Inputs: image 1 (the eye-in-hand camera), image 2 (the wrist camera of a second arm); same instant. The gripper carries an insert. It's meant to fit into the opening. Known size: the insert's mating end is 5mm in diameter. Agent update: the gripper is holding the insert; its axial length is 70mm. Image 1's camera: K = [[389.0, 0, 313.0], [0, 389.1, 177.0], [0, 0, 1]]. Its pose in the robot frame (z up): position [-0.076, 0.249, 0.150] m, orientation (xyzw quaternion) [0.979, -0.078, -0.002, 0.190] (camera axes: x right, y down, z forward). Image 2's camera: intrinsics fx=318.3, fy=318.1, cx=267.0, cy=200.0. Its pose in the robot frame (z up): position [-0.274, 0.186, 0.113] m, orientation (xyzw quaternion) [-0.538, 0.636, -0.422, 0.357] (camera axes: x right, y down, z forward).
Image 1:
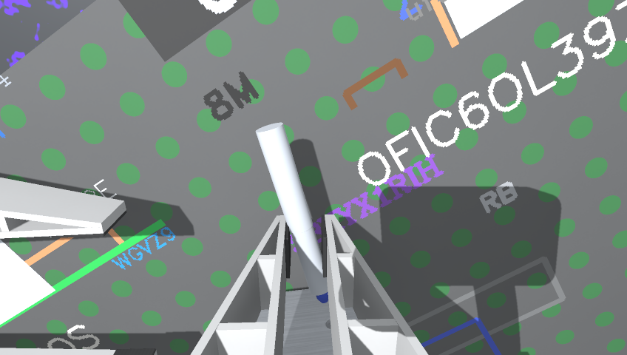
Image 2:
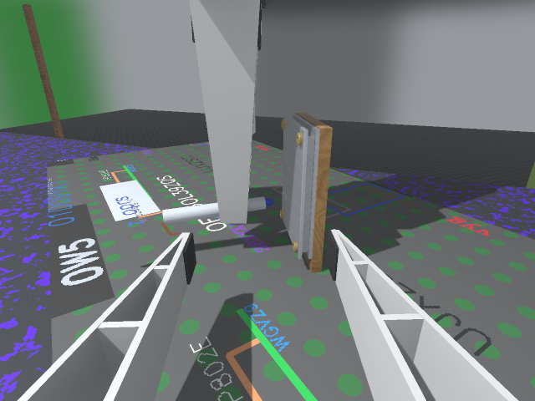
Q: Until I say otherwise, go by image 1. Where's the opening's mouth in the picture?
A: (333, 323)
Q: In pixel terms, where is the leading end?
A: (324, 300)
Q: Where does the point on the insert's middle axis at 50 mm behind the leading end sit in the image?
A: (286, 182)
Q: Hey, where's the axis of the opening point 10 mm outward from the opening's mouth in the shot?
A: (330, 302)
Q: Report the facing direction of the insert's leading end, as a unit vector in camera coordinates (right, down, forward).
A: [0.26, 0.90, 0.33]
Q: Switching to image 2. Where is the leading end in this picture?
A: (272, 201)
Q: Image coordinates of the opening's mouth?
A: (286, 196)
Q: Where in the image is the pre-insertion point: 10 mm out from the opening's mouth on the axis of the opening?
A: (271, 197)
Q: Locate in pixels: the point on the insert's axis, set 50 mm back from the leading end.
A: (196, 212)
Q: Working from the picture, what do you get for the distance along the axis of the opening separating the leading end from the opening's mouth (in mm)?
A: 9.1 mm
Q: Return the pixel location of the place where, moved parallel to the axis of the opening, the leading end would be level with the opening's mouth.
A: (286, 200)
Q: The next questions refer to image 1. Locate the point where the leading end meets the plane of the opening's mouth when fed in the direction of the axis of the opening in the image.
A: (327, 319)
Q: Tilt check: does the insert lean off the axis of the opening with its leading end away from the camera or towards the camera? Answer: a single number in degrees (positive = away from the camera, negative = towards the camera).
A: -2
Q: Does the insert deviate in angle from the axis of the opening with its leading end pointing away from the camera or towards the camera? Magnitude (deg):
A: towards, 2 deg
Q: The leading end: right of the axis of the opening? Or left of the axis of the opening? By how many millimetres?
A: left, 2.0 mm
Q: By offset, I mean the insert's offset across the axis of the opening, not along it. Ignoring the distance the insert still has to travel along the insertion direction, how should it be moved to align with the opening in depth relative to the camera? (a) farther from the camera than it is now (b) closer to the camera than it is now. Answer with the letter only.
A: b
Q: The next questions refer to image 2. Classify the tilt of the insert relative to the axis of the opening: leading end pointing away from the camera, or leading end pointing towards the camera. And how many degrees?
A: away, 7 deg
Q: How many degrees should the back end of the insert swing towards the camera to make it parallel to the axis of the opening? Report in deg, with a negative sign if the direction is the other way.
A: -7
